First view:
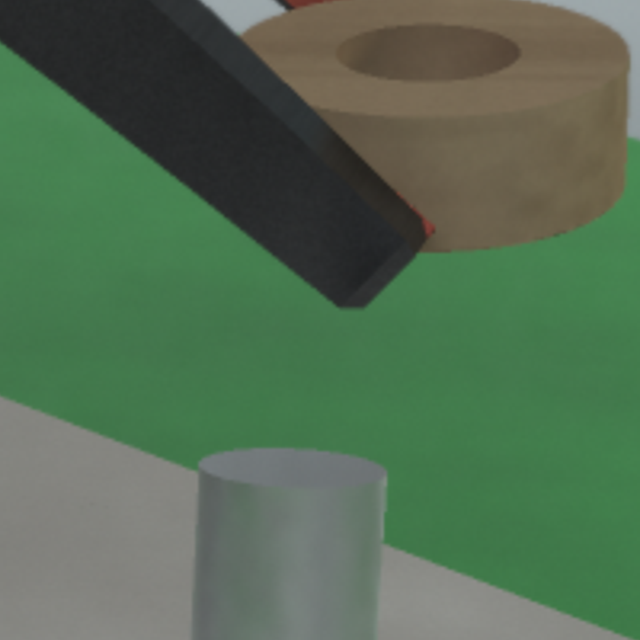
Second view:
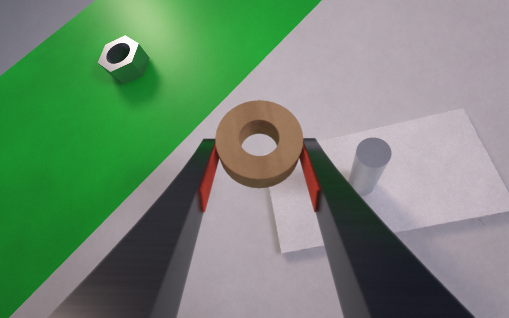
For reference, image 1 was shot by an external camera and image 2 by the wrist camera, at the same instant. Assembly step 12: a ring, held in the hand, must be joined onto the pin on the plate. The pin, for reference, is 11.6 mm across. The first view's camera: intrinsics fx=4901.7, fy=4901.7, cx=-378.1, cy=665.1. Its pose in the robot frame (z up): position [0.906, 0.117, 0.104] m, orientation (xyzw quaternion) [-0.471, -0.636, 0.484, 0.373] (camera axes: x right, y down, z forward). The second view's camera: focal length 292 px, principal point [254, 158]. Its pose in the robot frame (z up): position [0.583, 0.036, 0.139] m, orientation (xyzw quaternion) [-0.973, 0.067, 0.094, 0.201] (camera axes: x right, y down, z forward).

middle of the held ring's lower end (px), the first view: [425, 185]
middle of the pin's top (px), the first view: [292, 468]
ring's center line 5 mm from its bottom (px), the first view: [426, 116]
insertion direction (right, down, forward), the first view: [-0.02, 0.97, 0.25]
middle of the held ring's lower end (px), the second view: [259, 150]
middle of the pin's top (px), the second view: [373, 152]
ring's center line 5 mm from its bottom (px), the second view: [259, 143]
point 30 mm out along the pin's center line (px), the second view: [392, 105]
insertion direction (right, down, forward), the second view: [0.21, 0.38, 0.90]
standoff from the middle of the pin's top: 12.2 mm
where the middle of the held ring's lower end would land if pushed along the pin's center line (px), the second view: [265, 163]
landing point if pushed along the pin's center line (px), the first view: [414, 359]

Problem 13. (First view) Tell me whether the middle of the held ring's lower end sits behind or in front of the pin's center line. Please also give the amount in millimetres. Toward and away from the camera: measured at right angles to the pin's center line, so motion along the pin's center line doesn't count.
behind, 37.7 mm

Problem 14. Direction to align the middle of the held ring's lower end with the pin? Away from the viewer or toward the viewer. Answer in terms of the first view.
toward

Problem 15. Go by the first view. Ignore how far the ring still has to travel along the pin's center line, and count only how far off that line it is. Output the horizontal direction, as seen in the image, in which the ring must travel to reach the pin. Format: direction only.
left

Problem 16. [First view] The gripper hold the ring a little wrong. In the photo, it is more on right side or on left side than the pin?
Right side

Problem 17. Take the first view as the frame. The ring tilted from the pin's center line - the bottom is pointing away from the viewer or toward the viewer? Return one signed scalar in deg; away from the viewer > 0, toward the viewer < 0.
11

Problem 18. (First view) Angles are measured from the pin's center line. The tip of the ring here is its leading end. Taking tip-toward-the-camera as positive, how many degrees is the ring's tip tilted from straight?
-11 degrees

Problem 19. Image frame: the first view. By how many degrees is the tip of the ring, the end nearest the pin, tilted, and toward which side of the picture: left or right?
2° to the right
